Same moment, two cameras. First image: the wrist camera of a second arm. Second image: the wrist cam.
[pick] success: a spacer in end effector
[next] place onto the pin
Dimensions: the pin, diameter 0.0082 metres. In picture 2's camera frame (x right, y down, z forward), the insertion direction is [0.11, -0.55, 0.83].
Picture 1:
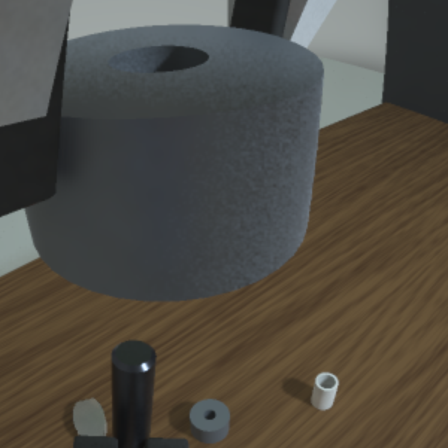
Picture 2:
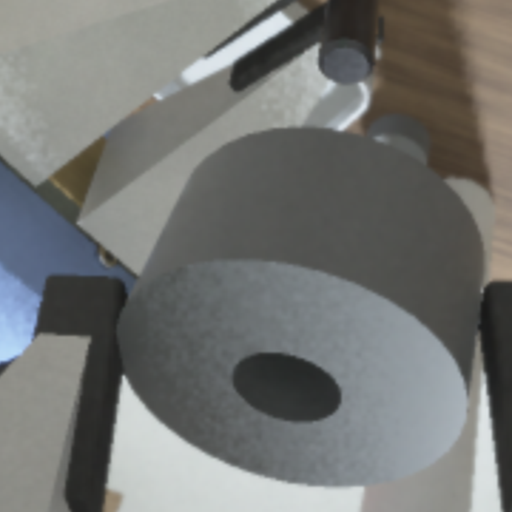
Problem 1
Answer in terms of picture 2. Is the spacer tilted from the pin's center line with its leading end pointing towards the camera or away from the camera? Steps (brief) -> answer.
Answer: If it were straight, the spacer would be seen about 48° from end-on
It's seen about 45° from end-on
Its back end leans 48 - 45 = 3° towards the camera, so its leading end points away from the camera
So: away
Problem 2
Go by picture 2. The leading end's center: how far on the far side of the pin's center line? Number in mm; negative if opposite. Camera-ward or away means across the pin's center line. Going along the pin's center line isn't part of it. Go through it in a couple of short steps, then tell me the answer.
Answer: Picture 2: leading end at (327, 251), pin at (345, 66)
Picture 1: leading end at (168, 208), pin at (133, 352)
Let g be the gap along the axis, d the offset away from picture 2's camera, and s the offset to the right in picture 2
s ≈ 0.9 mm
In picture 2 it looks 22.4 mm out along the axis: 0.6 g + 0.8 d = 22.4
In picture 1 it looks 19.7 mm out along the axis: 0.7 g - 0.49 d + 0.53 s = 19.7
Solving: g = 30.9 mm, d = 4.9 mm
So: 4.9
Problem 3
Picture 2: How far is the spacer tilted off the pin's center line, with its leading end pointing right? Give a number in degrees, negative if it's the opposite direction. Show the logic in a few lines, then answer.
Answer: Leading end at (327, 251)
20 mm back along its center line: (289, 379)
If it were straight, that would be at (309, 387)
The difference has a component of 21.3 px left
At about 9.49 px/mm, that's 21.3 / 9.49 = 2.2 mm
Its back end leans asin(2.2 / 20) = 6° that way, so its leading end points right
So: 6
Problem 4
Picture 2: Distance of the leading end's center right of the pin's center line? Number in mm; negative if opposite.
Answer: 0.9
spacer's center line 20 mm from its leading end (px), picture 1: (159, 68)
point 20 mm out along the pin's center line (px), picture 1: (136, 261)
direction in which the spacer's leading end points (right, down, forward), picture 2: [0.22, -0.50, 0.84]
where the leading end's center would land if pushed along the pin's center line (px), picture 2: (348, 93)
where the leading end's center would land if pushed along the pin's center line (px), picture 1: (157, 364)
